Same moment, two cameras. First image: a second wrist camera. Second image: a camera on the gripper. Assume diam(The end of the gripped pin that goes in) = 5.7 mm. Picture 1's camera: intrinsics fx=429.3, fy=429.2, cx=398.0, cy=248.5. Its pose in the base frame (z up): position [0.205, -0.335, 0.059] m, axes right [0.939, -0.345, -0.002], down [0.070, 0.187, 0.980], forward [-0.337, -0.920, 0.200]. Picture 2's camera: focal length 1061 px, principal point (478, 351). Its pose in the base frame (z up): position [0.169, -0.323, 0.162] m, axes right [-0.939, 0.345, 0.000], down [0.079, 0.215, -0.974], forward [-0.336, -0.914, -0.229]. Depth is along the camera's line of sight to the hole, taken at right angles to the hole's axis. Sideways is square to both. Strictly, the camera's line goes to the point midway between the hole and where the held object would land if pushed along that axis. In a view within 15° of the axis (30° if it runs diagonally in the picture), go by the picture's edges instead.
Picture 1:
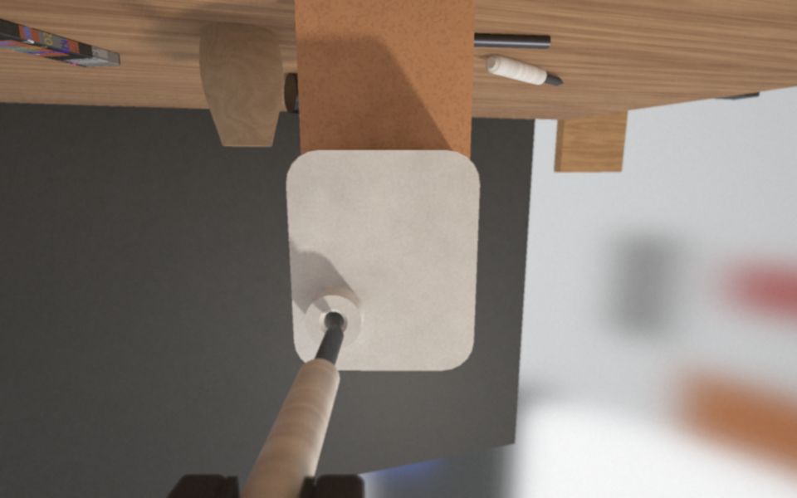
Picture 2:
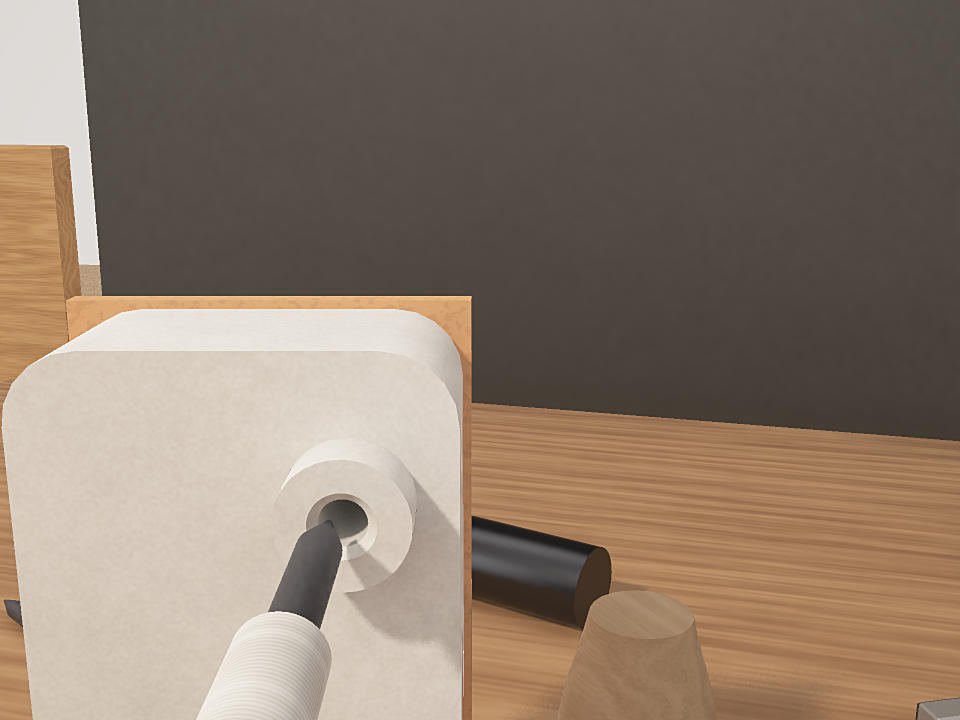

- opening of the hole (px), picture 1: (333, 322)
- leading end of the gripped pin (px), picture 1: (338, 324)
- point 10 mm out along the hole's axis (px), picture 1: (328, 335)
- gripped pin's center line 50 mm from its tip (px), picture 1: (304, 416)
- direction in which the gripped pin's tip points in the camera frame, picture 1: [0.00, -0.20, 0.98]
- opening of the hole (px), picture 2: (341, 527)
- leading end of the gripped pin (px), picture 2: (328, 522)
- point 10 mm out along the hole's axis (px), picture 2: (331, 559)
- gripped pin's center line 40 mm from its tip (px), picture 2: (268, 692)
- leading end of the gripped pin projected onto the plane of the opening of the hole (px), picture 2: (328, 522)
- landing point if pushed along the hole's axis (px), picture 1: (338, 324)
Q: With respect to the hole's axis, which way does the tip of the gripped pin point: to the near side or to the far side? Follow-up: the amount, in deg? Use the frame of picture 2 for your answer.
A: 0.0°
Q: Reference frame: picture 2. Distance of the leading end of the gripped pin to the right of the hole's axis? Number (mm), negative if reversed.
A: -1.7
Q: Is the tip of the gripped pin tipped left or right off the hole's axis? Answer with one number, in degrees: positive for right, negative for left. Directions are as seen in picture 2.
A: 0.0
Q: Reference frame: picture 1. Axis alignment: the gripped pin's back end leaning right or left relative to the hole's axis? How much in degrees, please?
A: 0.0°
